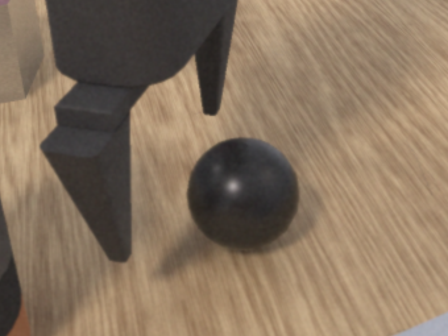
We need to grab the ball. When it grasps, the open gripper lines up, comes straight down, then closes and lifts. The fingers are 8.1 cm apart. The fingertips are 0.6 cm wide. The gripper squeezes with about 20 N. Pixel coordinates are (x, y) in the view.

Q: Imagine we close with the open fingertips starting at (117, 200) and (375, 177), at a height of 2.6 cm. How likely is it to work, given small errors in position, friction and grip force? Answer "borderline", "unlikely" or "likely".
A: borderline
